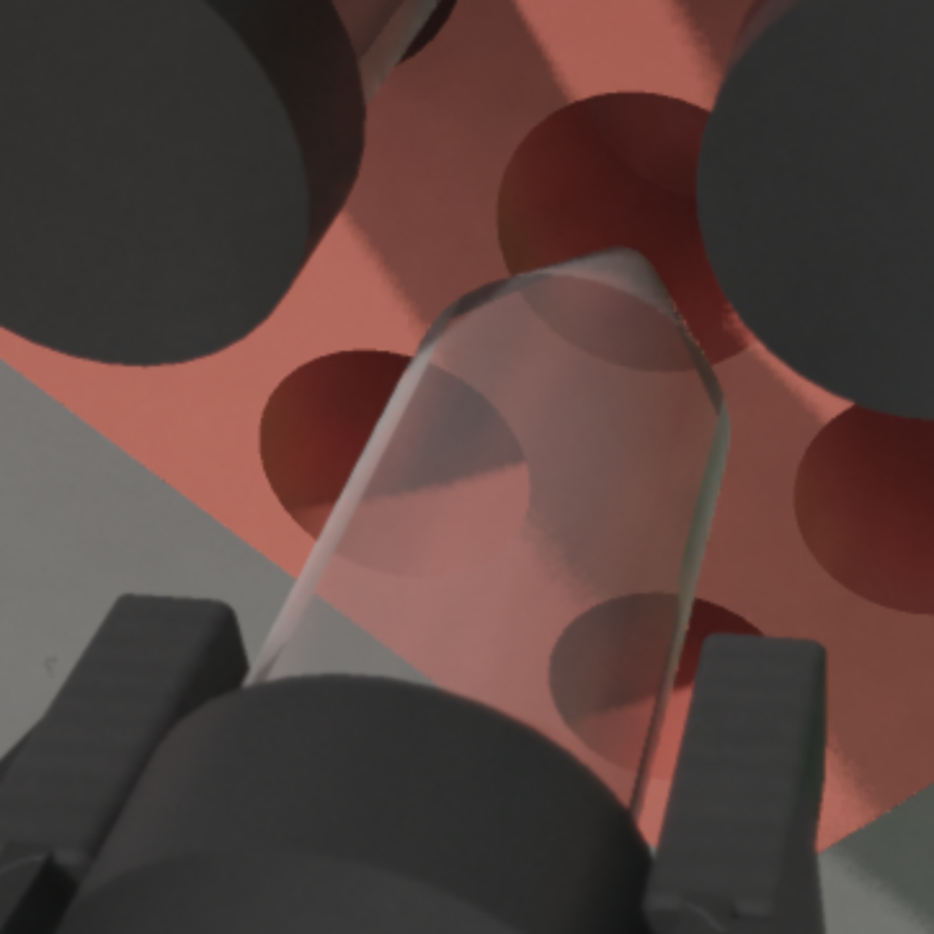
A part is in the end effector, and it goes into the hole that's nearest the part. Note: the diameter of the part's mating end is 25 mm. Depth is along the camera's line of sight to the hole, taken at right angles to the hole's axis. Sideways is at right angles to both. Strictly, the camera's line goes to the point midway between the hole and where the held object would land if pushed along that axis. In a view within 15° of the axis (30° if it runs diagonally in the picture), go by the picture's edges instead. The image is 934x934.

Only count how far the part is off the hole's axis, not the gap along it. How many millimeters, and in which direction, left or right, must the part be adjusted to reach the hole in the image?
0.9 mm, right

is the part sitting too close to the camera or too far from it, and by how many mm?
too close to the camera, 0.9 mm

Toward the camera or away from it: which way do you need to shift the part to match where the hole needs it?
Away

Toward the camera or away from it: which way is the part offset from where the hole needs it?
Toward
